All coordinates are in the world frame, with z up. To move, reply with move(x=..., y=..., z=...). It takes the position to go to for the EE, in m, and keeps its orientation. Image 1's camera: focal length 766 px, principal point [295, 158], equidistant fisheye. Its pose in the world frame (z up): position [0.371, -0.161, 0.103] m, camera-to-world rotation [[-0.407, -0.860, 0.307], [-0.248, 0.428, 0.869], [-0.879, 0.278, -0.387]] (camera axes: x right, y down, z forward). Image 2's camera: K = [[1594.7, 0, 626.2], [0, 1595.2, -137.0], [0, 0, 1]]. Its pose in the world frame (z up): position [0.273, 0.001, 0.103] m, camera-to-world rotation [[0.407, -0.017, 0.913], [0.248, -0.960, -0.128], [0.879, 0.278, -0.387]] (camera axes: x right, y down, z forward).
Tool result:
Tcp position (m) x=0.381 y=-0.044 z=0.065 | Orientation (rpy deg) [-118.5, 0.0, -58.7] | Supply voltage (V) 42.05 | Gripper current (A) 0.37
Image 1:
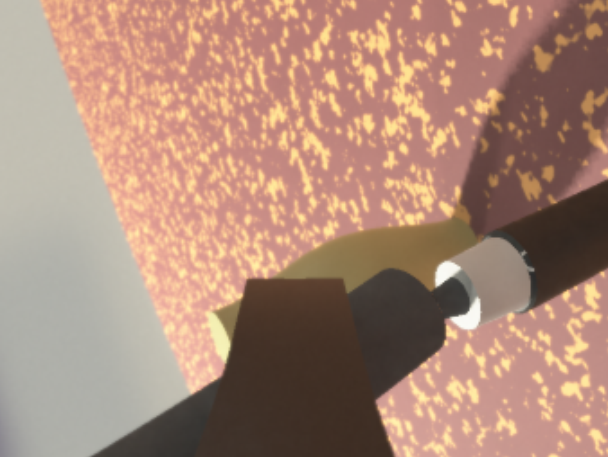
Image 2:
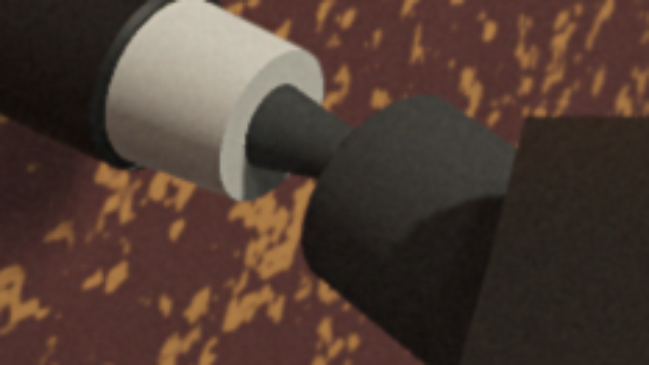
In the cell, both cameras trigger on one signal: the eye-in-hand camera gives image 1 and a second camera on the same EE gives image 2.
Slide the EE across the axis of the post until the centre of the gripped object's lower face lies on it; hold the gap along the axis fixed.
move(x=0.380, y=-0.042, z=0.065)
